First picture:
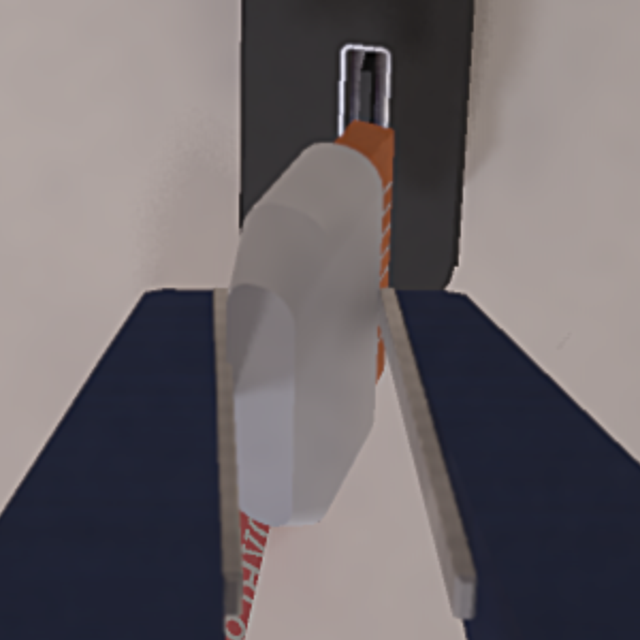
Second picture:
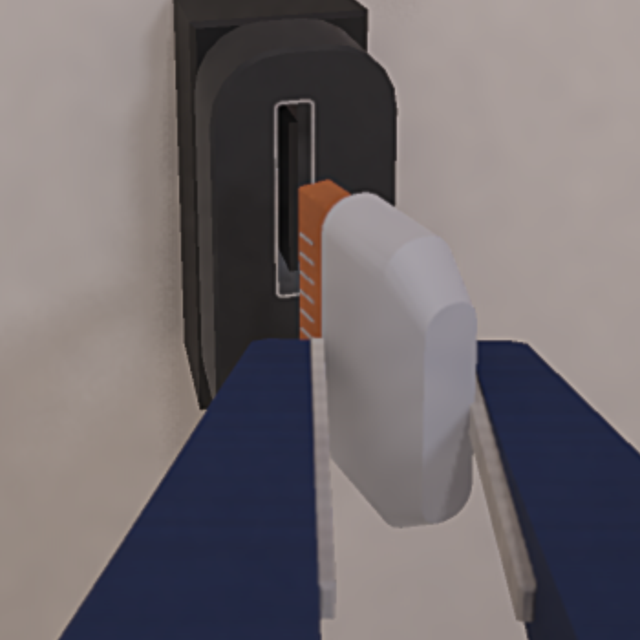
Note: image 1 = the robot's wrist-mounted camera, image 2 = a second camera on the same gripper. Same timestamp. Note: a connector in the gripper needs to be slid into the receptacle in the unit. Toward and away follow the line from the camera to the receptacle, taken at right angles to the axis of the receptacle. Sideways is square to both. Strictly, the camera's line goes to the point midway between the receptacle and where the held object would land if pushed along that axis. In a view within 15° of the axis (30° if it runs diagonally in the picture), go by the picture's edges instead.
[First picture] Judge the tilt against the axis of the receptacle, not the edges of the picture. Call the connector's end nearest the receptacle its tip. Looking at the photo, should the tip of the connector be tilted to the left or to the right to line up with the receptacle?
To the left.

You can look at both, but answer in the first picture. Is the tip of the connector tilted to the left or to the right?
The tip is tilted to the right.

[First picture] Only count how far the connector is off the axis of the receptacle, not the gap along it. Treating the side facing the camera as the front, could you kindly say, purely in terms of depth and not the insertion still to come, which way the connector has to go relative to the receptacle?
Toward the back

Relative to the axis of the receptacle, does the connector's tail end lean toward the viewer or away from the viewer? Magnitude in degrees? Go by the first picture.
3° away

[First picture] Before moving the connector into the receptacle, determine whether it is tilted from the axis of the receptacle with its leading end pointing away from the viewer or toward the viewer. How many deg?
3° toward
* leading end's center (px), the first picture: [369, 247]
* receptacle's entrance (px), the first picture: [362, 160]
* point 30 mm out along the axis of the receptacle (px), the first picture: [334, 290]
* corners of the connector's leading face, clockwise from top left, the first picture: [353, 118], [394, 128], [384, 371], [345, 357]
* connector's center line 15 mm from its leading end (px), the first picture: [318, 321]
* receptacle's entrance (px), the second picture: [294, 200]
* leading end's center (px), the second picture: [314, 293]
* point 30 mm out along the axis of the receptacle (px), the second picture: [350, 300]
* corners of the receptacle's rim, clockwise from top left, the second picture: [276, 104], [311, 101], [311, 291], [278, 295]
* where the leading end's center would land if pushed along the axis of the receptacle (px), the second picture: [275, 214]
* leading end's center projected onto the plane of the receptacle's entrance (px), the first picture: [386, 149]
